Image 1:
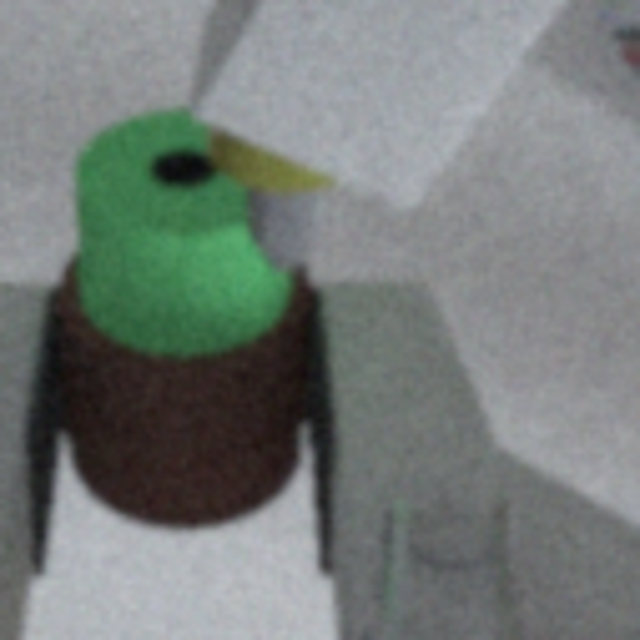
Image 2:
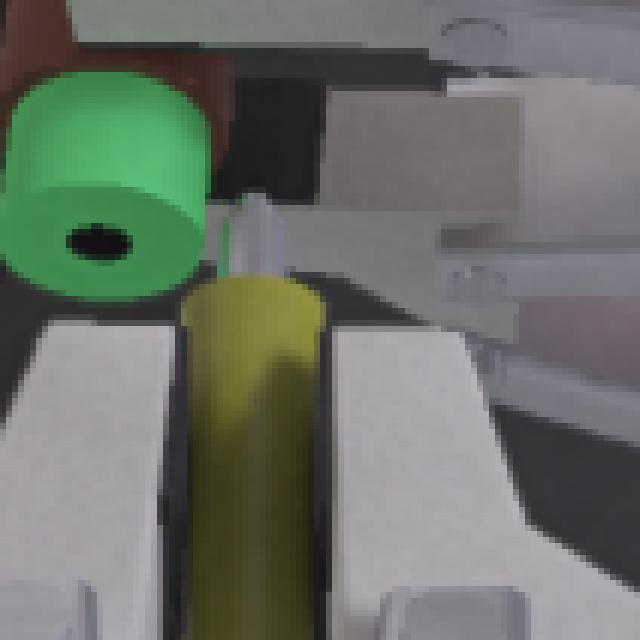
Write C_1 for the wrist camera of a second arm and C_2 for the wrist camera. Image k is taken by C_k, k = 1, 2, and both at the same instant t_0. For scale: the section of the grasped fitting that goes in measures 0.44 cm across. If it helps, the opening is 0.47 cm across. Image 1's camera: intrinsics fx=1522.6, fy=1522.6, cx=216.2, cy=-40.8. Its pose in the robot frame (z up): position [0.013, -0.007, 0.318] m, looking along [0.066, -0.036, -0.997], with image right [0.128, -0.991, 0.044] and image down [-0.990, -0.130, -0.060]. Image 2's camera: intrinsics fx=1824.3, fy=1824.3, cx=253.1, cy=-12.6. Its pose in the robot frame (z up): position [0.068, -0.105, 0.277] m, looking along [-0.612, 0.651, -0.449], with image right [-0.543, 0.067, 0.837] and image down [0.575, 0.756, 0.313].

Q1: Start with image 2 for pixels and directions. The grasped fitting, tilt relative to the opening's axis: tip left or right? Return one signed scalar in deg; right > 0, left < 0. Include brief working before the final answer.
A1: Tip at (253, 201)
20 mm back along its center line: (251, 482)
If it were straight, that would be at (245, 482)
The difference has a component of 6.7 px right
At about 16.99 px/mm, that's 6.7 / 16.99 = 0.4 mm
Its back end leans asin(0.4 / 20) = 1° that way, so its tip points left
Answer: -1

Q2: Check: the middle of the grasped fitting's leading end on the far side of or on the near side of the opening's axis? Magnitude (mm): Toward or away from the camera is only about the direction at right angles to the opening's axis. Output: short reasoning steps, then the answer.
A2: Image 2: tip at (253, 201), opening at (100, 243)
Image 1: tip at (283, 262), opening at (183, 168)
Let g be the gap along the axis, d the offset away from image 2's camera, and s the offset to the right in image 2
s ≈ 10.2 mm
In image 2 it looks -3.6 mm out along the axis: 0.84 g + 0.55 d - 0.03 s = -3.6
In image 1 it looks 5.8 mm across the axis (right is positive): -0.98 d - 0.19 s = 5.8
Solving: g = 1.2 mm, d = -7.9 mm
Answer: 7.9 mm to the near side

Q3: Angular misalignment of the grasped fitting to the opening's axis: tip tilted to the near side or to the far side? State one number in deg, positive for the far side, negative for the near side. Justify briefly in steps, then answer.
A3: Tip at (253, 201)
20 mm back along its center line: (251, 482)
If it were straight, that would be at (245, 482)
The difference has a component of 0.0 px to the near side
At about 7.89 px/mm, that's 0.0 / 7.89 = 0.0 mm
Its back end leans asin(0.0 / 20) = 0° that way
Answer: 0

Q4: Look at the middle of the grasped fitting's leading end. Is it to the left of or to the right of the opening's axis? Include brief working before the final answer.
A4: Tip at (253, 201), opening at (100, 243)
Gap along the axis ≈ 1.2 mm
Pushed straight in, it lands at (254, 186)
Its miss has a component of 149.9 px right
Scale that way ≈ 14.7 px/mm
Offset = 149.9 / 14.7 = 10.2 mm
Answer: right
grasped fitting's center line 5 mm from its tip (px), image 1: (284, 194)
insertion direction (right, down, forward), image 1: [0.00, 0.89, 0.46]
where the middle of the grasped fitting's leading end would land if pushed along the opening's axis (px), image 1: (282, 279)
